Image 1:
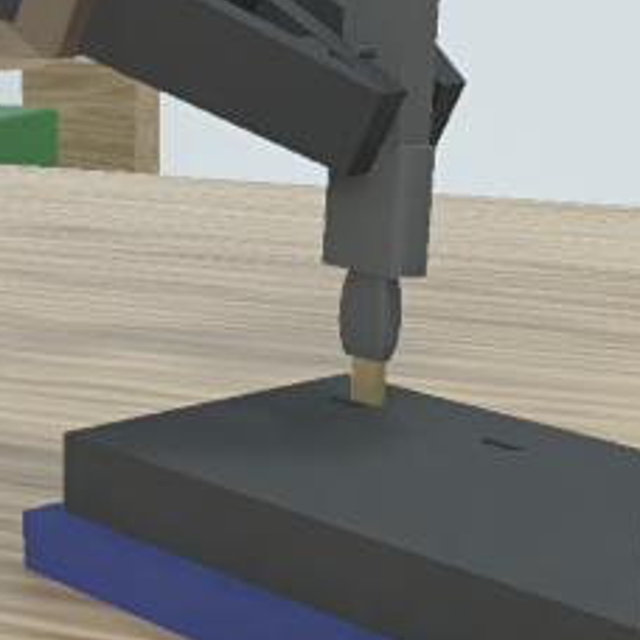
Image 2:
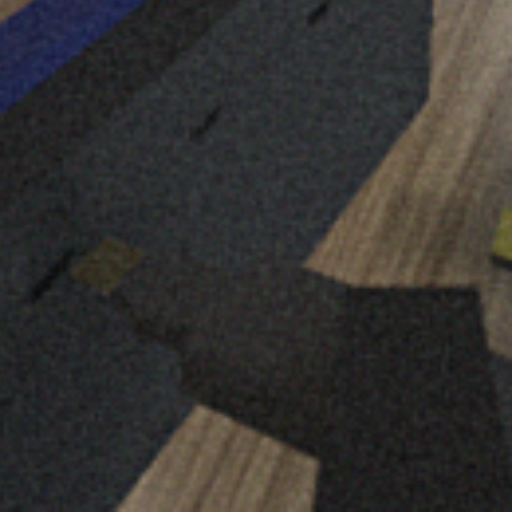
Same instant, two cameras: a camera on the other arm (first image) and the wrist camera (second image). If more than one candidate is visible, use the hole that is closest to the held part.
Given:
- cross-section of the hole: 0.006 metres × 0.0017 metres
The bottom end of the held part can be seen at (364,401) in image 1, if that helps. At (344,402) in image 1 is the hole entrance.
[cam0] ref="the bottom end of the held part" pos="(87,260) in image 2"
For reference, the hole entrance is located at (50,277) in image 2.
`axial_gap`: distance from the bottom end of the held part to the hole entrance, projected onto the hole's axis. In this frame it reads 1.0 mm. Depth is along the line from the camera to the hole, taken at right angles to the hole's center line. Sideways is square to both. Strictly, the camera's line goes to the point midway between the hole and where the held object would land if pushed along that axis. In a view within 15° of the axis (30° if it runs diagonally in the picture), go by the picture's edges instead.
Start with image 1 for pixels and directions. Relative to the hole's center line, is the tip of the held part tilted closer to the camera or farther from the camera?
closer
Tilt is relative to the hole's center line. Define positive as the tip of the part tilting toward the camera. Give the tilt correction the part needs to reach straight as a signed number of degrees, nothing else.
-2
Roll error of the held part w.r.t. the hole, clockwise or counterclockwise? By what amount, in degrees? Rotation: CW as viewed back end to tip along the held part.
Can't tell exactly from this view: somewhere between 8 degrees clockwise and 20 degrees counterclockwise. I'd look again from closer, or from another side.
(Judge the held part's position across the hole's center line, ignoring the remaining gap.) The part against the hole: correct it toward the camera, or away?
away
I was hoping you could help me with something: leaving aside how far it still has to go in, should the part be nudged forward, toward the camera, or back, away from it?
back
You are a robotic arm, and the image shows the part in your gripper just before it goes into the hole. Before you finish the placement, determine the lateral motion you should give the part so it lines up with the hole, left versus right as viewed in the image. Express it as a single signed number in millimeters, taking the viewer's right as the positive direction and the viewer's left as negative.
-2.2 mm
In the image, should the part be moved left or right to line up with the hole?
Left
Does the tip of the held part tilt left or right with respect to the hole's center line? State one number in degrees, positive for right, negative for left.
-2
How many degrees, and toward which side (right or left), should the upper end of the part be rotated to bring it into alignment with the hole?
2° to the left
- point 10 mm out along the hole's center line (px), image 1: (347,318)
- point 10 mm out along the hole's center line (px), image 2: (141,323)
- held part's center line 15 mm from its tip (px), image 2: (225,319)
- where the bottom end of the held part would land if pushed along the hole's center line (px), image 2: (79,255)
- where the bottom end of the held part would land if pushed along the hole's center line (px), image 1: (363,409)
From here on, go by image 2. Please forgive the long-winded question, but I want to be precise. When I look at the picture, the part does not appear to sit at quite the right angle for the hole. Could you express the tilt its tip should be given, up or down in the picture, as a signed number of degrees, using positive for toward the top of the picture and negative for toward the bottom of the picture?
+2°
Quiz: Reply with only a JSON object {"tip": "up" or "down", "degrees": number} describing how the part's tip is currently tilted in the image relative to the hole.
{"tip": "down", "degrees": 2}
